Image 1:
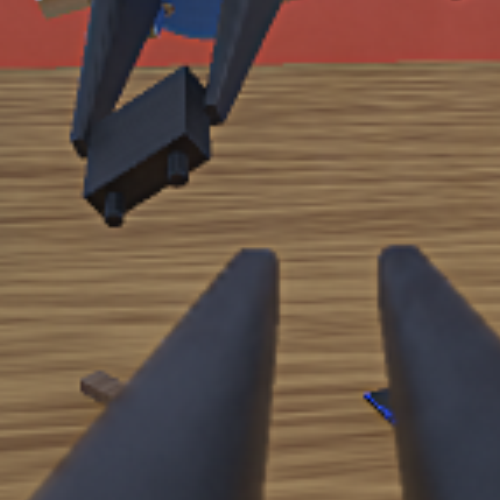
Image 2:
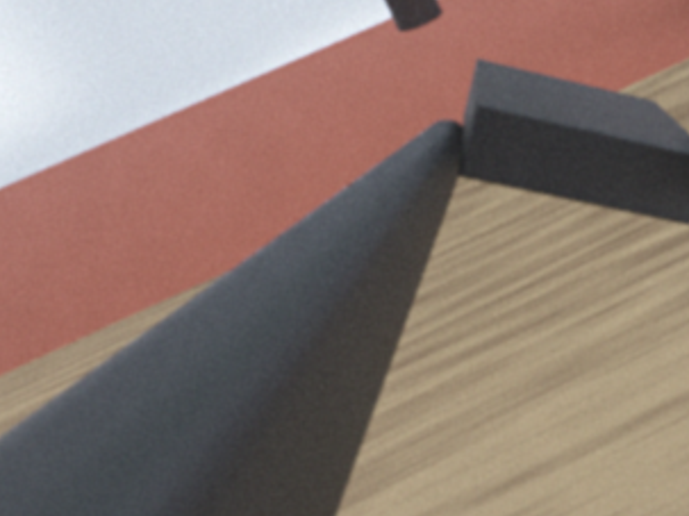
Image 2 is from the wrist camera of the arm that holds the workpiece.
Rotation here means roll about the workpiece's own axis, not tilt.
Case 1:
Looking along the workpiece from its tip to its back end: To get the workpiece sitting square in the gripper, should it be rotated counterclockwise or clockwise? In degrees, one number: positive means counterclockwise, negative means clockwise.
-16
